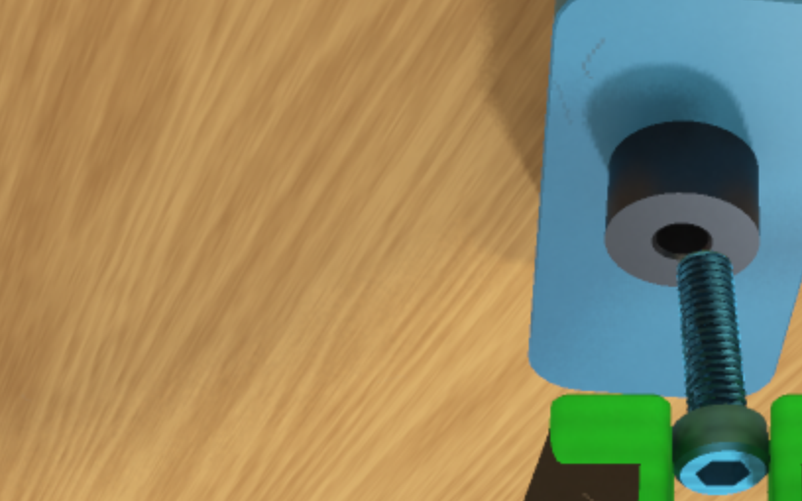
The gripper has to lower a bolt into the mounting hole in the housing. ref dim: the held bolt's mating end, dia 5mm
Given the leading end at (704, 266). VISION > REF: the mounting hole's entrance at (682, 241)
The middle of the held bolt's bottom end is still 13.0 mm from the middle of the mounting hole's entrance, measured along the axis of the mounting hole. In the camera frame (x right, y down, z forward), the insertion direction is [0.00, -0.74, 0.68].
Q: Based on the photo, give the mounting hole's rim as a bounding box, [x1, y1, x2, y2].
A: [655, 225, 708, 257]
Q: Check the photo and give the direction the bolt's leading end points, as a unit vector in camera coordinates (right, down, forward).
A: [-0.08, -0.73, 0.68]
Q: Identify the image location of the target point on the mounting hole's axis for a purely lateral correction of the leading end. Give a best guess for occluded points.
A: (679, 352)
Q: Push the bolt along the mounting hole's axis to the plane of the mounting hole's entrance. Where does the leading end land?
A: (705, 153)
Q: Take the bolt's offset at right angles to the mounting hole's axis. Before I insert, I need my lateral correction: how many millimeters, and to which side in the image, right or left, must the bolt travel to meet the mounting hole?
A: 2.1 mm, left
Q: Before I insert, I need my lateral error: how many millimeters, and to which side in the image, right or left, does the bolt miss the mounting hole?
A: 2.1 mm, right
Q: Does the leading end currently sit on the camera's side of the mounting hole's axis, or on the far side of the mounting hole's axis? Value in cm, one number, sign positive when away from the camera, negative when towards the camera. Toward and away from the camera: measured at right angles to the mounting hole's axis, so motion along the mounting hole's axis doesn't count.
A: -1.36
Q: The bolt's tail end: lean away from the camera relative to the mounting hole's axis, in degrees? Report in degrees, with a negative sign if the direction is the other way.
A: -1
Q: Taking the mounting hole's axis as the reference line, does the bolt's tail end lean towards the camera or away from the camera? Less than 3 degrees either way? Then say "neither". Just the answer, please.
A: neither
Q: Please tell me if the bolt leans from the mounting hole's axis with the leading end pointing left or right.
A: Left
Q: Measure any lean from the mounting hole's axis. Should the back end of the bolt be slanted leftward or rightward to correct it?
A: It should be slanted leftward.
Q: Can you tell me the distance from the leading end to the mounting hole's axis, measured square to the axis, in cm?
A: 1.37
